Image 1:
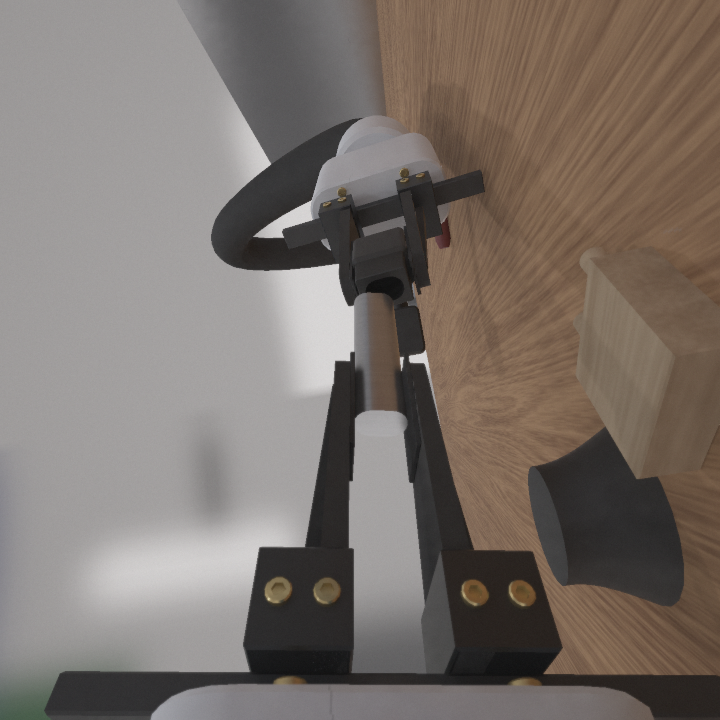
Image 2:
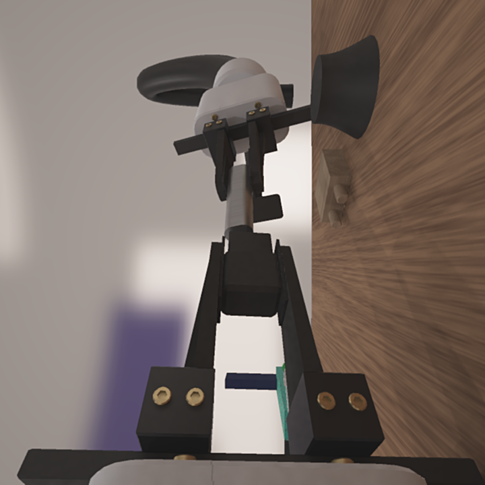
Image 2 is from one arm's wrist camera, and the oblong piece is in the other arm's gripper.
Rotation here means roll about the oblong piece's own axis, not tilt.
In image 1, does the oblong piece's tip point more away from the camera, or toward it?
Away

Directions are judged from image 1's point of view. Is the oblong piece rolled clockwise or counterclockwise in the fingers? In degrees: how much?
0.0°
